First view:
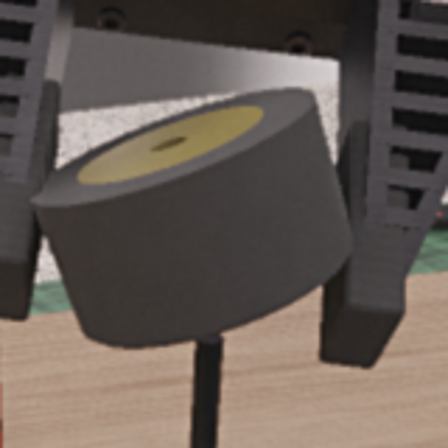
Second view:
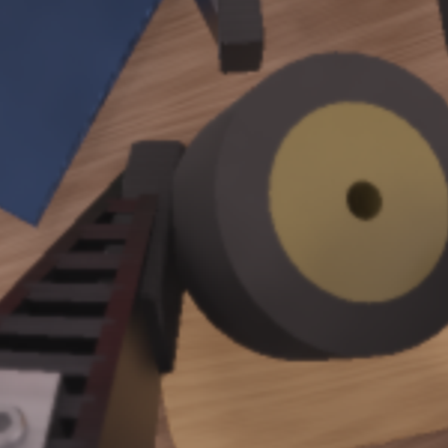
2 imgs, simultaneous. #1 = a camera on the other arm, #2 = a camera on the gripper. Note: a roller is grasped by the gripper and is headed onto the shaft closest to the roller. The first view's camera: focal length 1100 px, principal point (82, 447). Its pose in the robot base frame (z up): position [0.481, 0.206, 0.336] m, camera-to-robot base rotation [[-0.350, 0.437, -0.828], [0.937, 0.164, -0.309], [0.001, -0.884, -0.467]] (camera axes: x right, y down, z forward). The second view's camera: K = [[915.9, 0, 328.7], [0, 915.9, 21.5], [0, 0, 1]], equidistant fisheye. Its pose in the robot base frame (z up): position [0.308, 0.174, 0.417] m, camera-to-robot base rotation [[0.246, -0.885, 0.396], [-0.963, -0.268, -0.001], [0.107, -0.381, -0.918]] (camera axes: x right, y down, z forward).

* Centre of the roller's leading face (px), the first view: (214, 284)
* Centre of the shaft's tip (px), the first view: (209, 337)
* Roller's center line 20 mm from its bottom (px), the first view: (171, 151)
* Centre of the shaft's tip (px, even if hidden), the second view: (293, 244)
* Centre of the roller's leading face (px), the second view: (296, 226)
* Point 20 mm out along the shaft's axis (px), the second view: (303, 222)
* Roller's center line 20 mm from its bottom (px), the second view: (360, 201)
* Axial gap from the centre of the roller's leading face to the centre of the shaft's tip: 9 mm
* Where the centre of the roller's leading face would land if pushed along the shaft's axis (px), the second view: (292, 235)
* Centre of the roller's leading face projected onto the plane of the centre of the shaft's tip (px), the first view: (210, 341)
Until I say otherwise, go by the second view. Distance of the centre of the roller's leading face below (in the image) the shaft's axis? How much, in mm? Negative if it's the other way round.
-1
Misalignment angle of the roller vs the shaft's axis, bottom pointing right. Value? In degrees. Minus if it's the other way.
-20
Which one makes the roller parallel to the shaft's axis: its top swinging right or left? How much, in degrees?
Left, 20 degrees
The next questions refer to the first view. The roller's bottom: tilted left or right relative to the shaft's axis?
Right
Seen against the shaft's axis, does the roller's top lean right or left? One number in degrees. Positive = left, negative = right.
+20
